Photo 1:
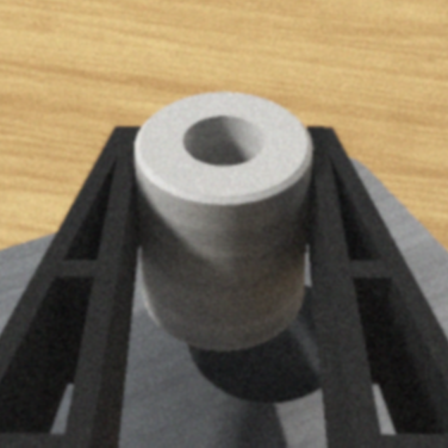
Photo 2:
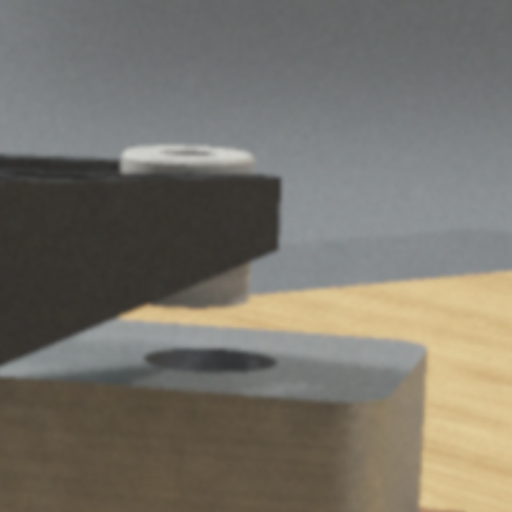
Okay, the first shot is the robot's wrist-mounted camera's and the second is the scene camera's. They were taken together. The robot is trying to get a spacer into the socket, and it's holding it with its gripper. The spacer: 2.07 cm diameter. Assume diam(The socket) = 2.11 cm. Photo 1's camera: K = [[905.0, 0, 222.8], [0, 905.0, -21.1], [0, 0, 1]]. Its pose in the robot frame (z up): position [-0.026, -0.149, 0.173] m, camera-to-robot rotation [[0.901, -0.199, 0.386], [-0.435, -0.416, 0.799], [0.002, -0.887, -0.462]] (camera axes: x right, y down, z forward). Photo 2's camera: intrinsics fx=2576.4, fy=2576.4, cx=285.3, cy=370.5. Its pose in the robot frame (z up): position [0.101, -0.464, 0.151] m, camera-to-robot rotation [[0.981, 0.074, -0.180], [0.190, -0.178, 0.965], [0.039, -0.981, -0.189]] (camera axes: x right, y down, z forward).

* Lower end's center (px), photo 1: x=223, y=284
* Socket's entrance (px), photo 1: x=266, y=334
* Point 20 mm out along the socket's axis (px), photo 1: x=270, y=218
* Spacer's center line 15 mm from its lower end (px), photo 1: x=223, y=192
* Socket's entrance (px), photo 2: x=210, y=359
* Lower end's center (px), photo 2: x=183, y=298
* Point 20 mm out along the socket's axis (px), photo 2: x=214, y=233
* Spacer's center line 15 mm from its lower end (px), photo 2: x=186, y=203
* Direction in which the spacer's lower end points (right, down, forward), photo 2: [-0.04, 0.98, 0.19]
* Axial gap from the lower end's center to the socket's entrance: 9.1 mm
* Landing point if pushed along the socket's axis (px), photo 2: x=182, y=354
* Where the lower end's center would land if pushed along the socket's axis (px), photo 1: x=223, y=334
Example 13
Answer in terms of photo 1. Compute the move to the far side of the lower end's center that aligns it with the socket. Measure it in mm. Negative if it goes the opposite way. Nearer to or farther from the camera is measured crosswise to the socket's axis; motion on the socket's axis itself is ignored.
0.2
